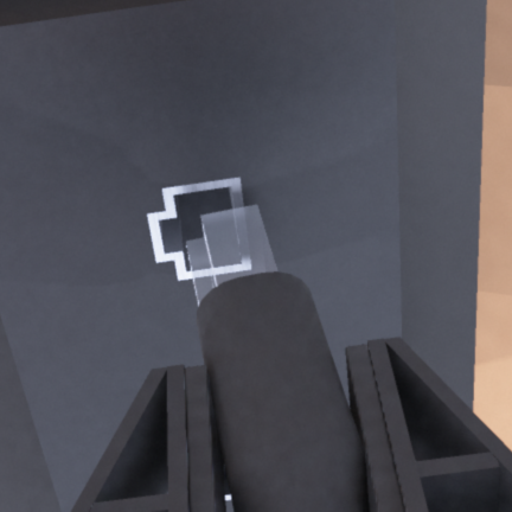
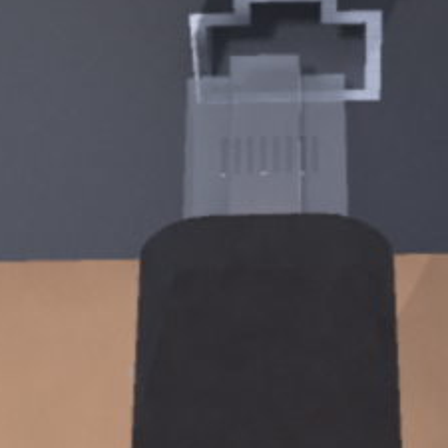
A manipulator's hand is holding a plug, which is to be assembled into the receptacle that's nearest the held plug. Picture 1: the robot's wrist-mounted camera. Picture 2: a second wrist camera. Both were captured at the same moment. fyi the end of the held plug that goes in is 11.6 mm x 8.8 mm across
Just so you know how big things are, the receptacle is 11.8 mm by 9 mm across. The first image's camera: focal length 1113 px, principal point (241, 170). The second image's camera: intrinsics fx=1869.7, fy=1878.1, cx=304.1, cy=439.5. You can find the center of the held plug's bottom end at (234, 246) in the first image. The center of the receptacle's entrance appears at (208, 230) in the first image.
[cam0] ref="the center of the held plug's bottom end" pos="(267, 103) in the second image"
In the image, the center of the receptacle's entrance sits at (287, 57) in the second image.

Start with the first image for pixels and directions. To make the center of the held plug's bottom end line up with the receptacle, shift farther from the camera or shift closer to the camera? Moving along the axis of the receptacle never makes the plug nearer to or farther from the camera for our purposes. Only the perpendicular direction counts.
closer
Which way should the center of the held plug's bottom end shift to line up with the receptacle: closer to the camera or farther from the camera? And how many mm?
closer, 1.6 mm
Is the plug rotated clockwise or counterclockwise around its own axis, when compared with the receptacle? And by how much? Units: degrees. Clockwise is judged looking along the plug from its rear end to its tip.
counterclockwise, 1°
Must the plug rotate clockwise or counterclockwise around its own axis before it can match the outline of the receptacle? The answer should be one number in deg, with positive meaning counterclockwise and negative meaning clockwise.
-1
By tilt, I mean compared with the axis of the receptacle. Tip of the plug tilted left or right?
Left
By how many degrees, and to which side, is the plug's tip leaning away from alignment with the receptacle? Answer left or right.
3 degrees, left
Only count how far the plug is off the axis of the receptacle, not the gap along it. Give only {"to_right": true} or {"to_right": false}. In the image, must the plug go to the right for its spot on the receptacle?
{"to_right": false}
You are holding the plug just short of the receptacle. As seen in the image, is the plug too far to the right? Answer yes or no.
Yes
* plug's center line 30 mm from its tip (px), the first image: (286, 441)
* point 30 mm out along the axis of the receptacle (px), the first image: (235, 422)
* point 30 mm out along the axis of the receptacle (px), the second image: (288, 381)
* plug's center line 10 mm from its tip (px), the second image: (267, 208)
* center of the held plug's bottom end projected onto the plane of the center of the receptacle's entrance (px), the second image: (267, 85)
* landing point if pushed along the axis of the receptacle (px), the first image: (232, 236)
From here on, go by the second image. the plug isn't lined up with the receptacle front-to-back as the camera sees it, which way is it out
back, away from the camera
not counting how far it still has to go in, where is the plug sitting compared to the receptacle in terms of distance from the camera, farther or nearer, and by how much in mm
farther, 2.8 mm
